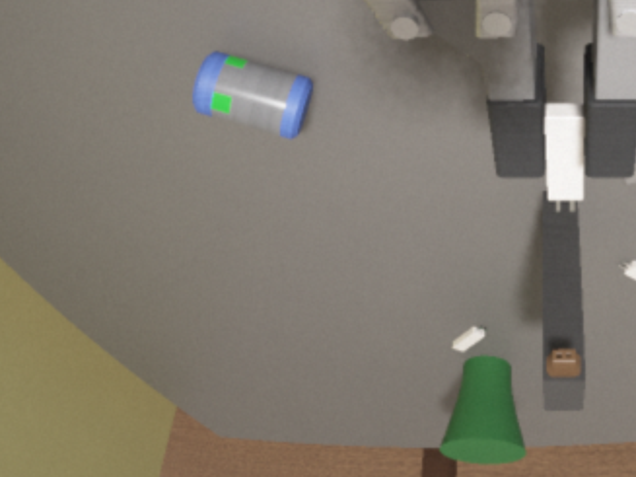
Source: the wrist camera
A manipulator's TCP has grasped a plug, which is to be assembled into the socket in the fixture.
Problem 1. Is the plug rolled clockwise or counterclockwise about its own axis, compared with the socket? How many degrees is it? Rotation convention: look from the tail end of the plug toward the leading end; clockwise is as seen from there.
Hard to tell from this view: probably between 12° clockwise and 29° counterclockwise. A closer look or another angle would help.
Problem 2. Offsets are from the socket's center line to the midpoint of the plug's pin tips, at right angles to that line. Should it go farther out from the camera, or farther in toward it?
Farther out from the camera, 1.5 mm.
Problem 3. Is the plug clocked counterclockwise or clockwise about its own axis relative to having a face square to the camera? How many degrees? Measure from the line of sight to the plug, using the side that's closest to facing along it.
Can't tell exactly from this view: probably between 25° clockwise and 16° counterclockwise. A closer look or another angle would help.
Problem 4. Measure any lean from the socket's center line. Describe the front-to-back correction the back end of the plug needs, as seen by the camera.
Leaning away from the camera
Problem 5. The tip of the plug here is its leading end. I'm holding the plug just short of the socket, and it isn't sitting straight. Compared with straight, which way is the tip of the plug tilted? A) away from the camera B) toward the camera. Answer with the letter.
A
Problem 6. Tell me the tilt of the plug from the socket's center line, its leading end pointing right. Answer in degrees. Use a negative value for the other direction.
0
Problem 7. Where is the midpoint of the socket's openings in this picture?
(563, 355)
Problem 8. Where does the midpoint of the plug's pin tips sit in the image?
(565, 209)
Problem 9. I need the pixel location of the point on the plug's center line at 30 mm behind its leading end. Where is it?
(564, 123)
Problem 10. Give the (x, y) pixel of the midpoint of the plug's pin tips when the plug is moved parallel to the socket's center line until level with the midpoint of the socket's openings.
(564, 358)
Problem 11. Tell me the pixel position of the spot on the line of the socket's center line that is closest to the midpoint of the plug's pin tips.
(564, 204)
